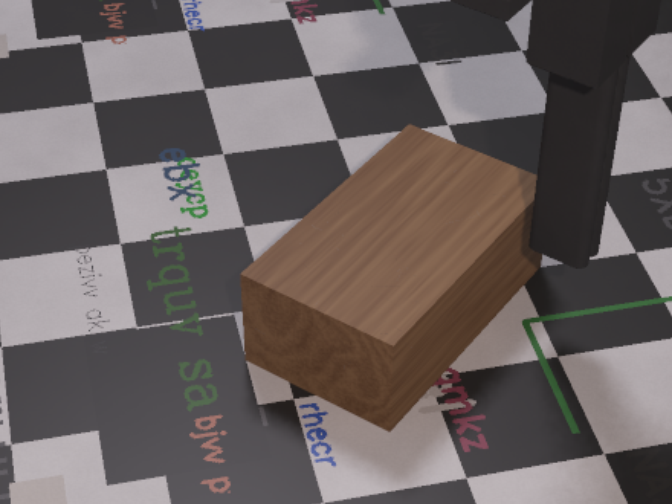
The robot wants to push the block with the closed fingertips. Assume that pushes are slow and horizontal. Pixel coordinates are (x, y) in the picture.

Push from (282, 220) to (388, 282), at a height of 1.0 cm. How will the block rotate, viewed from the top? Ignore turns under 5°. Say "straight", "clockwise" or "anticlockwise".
straight
